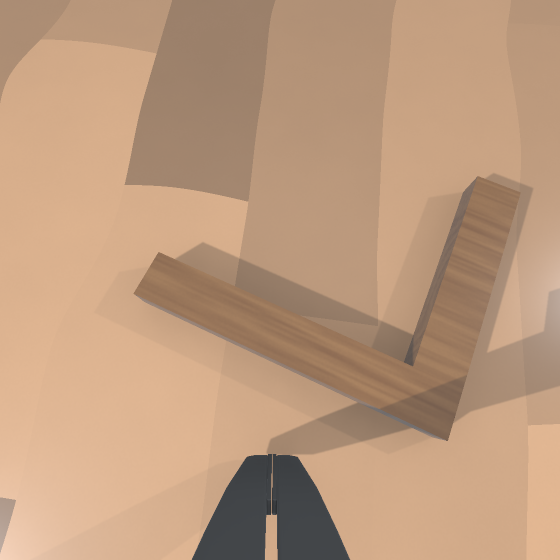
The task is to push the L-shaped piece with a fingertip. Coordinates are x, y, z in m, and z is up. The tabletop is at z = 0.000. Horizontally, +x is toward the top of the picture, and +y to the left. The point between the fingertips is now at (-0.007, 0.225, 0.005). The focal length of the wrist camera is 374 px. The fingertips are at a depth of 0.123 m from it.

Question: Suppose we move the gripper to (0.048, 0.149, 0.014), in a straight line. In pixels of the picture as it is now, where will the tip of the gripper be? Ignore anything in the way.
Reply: (488, 293)

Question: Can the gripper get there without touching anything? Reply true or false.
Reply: false

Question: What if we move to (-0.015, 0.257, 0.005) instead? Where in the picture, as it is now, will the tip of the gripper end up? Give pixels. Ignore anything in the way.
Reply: (174, 488)

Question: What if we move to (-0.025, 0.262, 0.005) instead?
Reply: (155, 522)
